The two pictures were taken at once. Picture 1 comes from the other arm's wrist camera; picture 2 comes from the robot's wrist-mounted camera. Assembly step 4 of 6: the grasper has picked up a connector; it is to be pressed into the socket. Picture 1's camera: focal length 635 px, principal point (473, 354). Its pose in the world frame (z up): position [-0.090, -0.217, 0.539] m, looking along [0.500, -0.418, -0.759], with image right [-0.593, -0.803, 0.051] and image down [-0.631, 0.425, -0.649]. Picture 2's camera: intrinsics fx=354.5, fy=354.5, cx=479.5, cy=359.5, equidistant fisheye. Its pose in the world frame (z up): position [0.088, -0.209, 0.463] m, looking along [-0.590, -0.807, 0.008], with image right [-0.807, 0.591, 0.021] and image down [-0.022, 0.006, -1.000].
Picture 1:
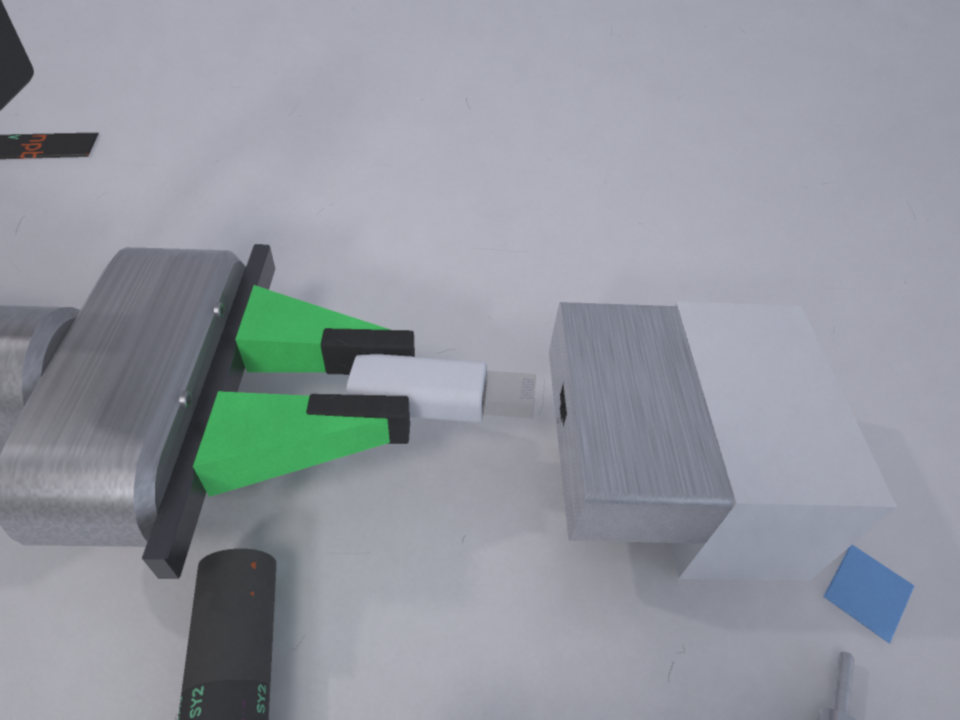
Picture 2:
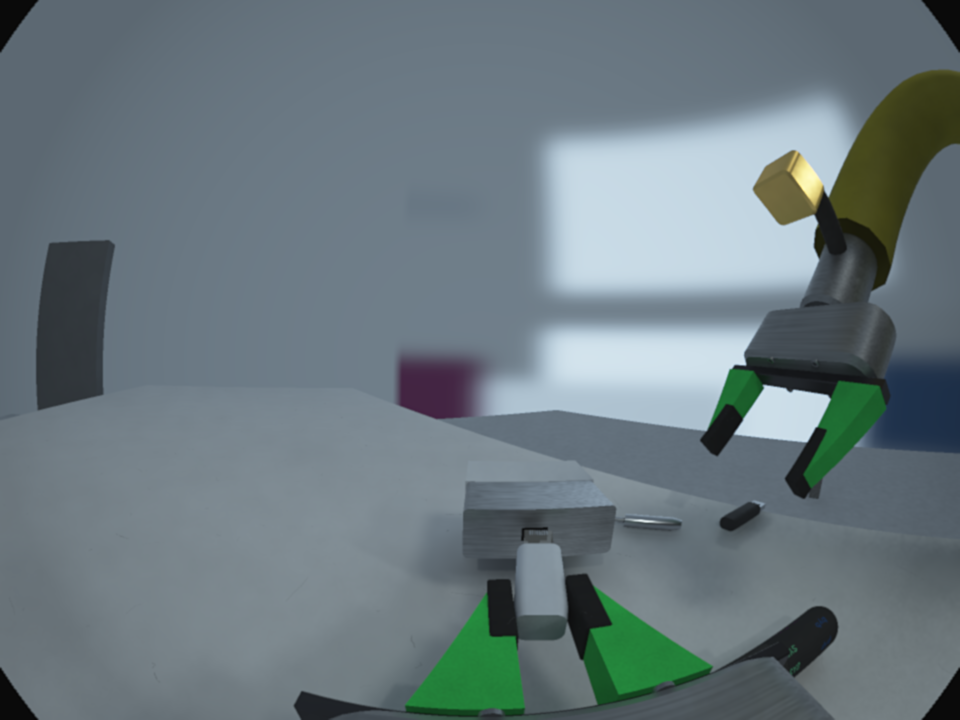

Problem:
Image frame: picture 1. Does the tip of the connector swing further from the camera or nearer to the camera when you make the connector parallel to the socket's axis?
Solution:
further
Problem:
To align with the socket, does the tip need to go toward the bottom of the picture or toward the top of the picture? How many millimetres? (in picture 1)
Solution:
2 mm down
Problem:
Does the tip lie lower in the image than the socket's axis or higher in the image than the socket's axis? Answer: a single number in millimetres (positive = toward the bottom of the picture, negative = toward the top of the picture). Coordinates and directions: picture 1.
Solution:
-2
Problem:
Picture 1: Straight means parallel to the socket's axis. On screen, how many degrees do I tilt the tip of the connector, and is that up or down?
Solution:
3°, up
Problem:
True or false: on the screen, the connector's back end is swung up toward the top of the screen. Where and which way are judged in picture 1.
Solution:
True
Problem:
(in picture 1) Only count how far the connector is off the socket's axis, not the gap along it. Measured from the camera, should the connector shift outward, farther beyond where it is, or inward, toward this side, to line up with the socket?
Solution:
Outward
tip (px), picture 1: (534, 396)
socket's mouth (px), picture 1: (563, 404)
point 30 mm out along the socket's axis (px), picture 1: (463, 401)
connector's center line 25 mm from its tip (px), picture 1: (451, 389)
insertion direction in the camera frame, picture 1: [1.00, 0.03, 0.04]
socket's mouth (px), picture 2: (534, 534)
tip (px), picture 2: (537, 536)
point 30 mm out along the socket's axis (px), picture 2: (545, 568)
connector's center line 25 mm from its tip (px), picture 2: (539, 571)
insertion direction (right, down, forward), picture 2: [0.00, 0.01, 1.00]
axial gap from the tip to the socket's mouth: 9 mm
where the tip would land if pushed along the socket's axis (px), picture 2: (534, 527)
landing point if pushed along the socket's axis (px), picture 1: (565, 397)
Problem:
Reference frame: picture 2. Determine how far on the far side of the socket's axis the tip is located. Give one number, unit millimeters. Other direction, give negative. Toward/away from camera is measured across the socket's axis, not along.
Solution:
-3
